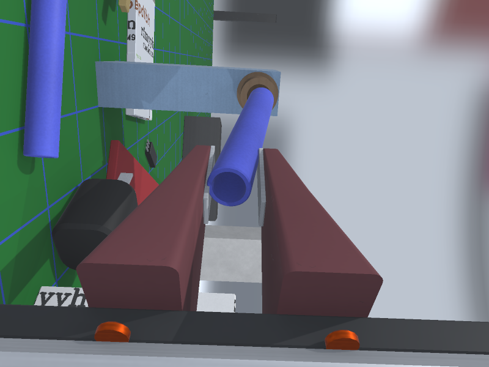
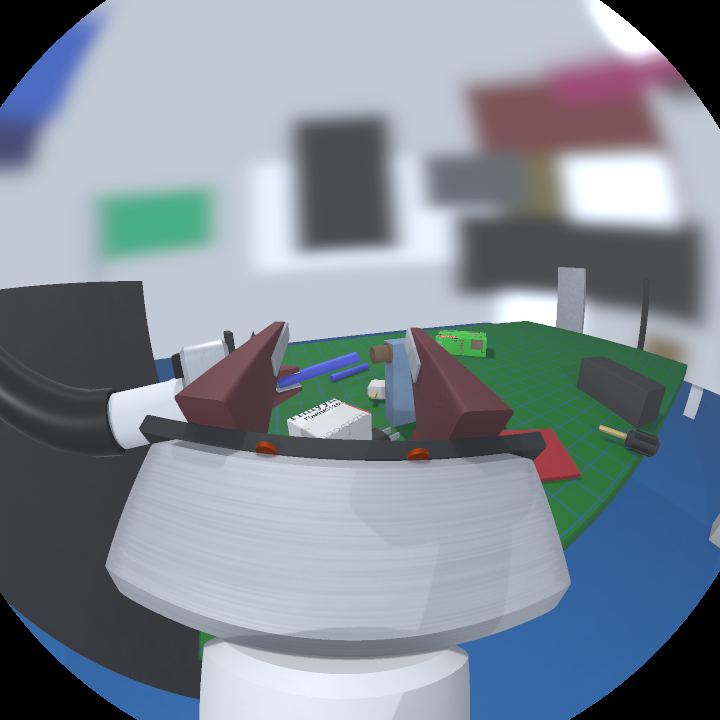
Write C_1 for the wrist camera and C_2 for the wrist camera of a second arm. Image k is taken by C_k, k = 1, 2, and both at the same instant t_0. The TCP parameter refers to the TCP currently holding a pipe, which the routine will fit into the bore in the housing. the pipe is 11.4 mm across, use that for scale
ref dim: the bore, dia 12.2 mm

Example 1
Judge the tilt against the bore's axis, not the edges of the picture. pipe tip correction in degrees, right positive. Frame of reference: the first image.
-8
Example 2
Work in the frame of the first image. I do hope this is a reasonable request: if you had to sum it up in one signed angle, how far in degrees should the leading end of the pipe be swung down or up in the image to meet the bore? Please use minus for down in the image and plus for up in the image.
-9°
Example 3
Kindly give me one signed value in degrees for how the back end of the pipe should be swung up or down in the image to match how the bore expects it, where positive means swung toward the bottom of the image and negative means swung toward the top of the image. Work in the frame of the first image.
-9°
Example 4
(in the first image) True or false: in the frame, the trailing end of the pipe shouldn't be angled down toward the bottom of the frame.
True
